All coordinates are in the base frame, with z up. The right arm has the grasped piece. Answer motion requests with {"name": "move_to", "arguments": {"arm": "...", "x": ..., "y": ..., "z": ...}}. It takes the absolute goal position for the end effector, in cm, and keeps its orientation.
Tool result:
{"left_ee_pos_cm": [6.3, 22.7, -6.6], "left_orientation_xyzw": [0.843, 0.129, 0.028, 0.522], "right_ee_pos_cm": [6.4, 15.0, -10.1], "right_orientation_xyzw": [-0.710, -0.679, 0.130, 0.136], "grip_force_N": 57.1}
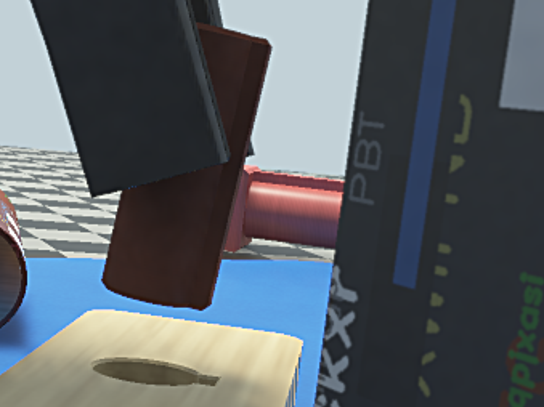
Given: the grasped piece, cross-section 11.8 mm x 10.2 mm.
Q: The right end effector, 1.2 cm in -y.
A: {"name": "move_to", "arguments": {"arm": "right", "x": 6.4, "y": 13.8, "z": -10.1}}
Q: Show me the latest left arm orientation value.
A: [0.843, 0.129, 0.028, 0.522]
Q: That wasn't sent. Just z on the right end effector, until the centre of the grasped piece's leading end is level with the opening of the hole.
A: {"name": "move_to", "arguments": {"arm": "right", "x": 6.4, "y": 15.0, "z": -10.9}}
